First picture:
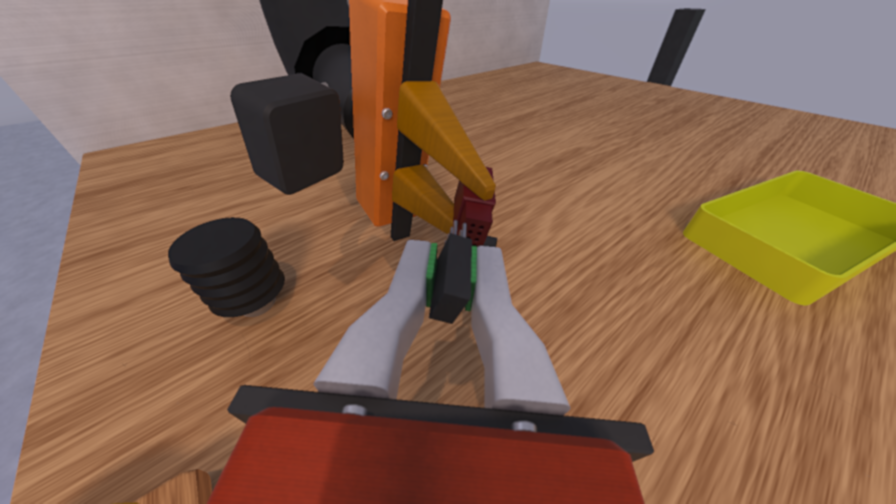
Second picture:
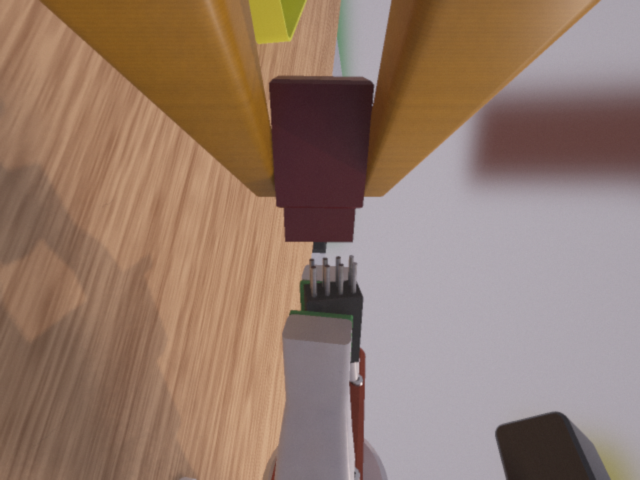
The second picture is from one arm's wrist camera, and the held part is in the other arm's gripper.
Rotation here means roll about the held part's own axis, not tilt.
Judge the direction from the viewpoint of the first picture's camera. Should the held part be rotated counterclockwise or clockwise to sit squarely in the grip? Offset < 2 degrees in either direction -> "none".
Counterclockwise
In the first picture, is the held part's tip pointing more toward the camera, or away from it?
Away
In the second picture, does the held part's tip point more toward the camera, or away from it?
Toward
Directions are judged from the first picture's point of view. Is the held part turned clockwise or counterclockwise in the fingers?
Clockwise
